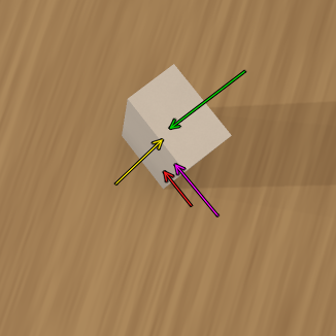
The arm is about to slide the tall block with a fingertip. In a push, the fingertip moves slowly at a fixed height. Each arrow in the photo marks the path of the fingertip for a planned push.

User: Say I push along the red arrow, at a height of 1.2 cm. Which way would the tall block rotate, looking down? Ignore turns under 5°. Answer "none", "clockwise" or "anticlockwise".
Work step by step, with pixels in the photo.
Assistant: The push goes from [191, 205] to [164, 172].
In the photo, it goes mostly up.
The center of mass is at [167, 135]. Projected to the push's height, it's at [161, 146].
The push's line passes left of the center of mass.
Pushing up, left of the center of mass, turns it clockwise.
Answer: clockwise
